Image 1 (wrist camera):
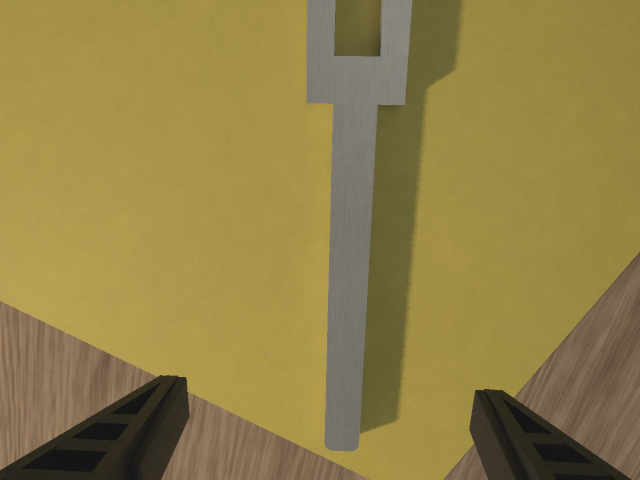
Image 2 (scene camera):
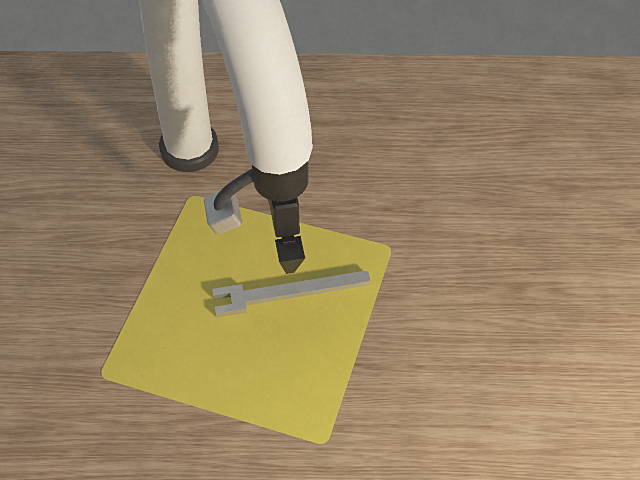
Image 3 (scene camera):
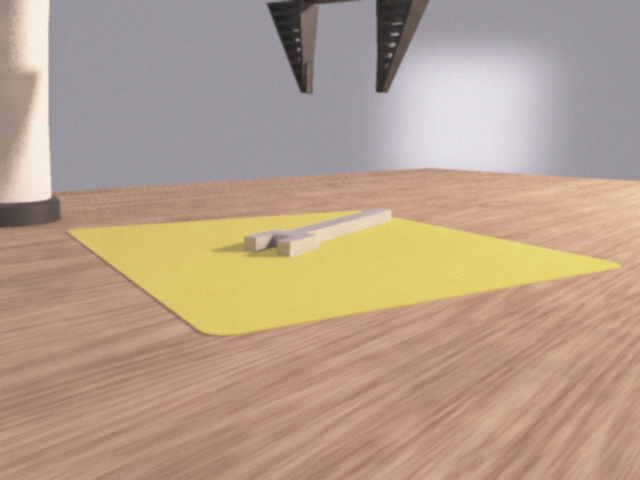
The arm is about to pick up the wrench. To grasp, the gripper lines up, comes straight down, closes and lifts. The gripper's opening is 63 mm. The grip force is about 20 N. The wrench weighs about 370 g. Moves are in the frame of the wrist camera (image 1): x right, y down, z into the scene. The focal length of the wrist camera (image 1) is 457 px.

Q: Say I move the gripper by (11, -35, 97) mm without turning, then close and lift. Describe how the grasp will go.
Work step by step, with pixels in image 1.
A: Open fingertips: (278, 239) and (423, 244)
Their height above the table: 15 mm
Way in: clear.
Between the pads: nothing. They close 5 mm short of it.
Answer: The fingers miss it, and close on air.

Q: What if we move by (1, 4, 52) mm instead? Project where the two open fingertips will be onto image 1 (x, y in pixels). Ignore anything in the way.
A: (235, 356) and (422, 364)

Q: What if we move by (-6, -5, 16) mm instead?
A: (183, 356) and (426, 366)
